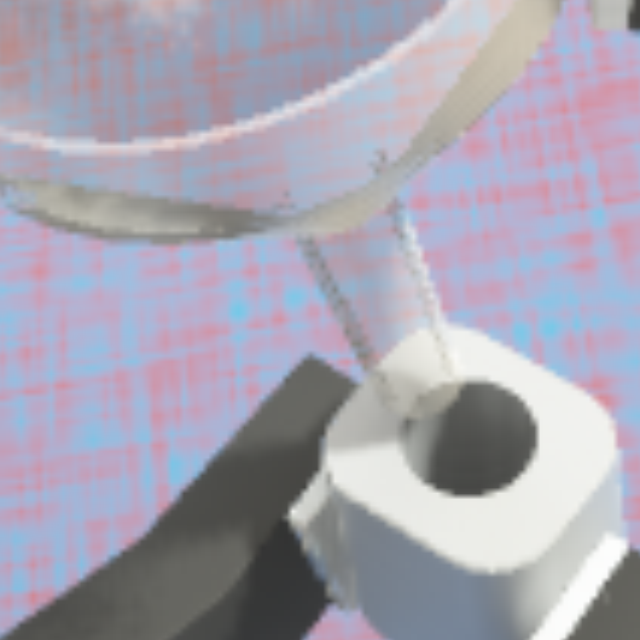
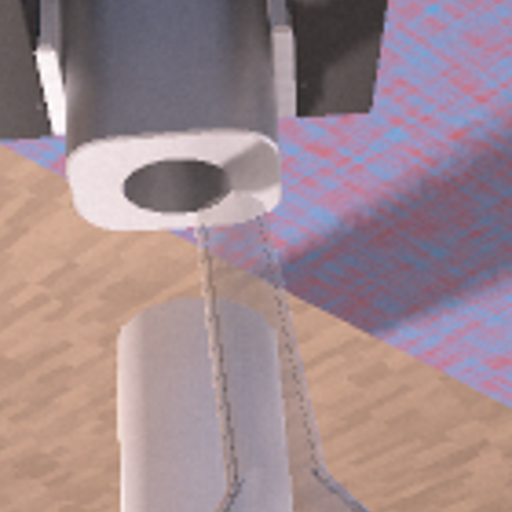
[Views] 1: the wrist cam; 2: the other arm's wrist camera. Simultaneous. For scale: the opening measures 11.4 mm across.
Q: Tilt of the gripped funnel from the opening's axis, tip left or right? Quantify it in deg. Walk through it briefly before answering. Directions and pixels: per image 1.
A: Tip at (418, 380)
50 mm back along its center line: (259, 21)
If it were straight, that would be at (347, 3)
The difference has a component of 89.4 px left
At about 14.41 px/mm, that's 89.4 / 14.41 = 6.2 mm
Its tail end leans asin(6.2 / 50) = 7° that way, so its tip points right
Answer: right, 7°
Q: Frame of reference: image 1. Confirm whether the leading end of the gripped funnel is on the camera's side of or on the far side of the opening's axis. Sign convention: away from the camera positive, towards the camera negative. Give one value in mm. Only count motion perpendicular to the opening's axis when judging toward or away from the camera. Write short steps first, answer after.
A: Image 1: tip at (418, 380), opening at (468, 437)
Image 2: tip at (230, 215), opening at (177, 187)
Let g be the gap along the axis, d the offset away from image 1's camera, and s the offset to the right in image 1
s ≈ -3.2 mm
In image 1 it looks 5.2 mm out along the axis: 0.51 g + 0.86 d + 0.01 s = 5.2
In image 2 it looks 3.1 mm out along the axis: 0.87 g + 0.34 d + 0.37 s = 3.1
Solving: g = 3.3 mm, d = 4.1 mm
Answer: 4.1
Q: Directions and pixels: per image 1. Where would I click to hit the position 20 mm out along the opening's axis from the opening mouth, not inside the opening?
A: (446, 306)
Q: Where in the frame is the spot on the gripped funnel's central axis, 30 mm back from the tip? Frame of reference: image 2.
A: (279, 491)
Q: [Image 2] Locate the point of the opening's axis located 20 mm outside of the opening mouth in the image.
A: (186, 368)
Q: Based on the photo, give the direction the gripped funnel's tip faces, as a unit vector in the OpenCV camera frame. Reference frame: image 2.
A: [-0.08, -0.78, 0.62]
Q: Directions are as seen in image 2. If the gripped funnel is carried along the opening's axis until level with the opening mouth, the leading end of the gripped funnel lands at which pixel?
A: (228, 186)
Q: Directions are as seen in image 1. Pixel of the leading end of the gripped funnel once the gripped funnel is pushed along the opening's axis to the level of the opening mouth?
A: (422, 401)
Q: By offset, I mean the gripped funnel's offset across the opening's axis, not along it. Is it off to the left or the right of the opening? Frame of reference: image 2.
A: right
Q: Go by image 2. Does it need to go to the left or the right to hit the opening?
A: left
